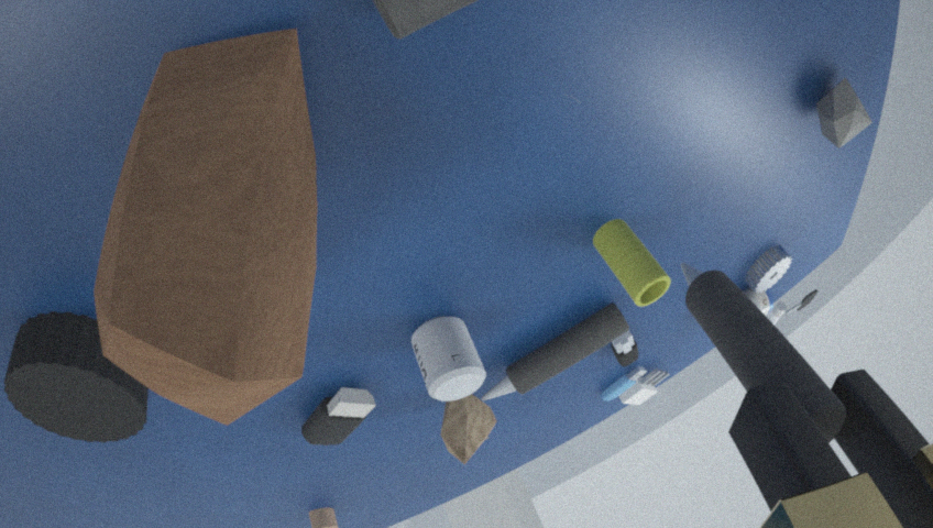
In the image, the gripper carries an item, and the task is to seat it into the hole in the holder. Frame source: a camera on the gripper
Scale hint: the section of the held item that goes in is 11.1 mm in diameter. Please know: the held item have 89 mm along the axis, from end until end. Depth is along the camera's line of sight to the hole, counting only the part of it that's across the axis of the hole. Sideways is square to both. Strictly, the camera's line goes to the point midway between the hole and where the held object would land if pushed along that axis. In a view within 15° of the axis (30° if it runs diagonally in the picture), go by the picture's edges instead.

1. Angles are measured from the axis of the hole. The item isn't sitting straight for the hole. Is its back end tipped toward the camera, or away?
Toward

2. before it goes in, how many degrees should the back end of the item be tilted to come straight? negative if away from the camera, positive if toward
-28.6°

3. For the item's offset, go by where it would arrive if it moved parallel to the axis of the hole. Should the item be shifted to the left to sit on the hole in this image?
Yes

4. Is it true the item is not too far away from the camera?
Yes

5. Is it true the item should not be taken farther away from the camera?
No

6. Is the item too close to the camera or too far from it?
Too close
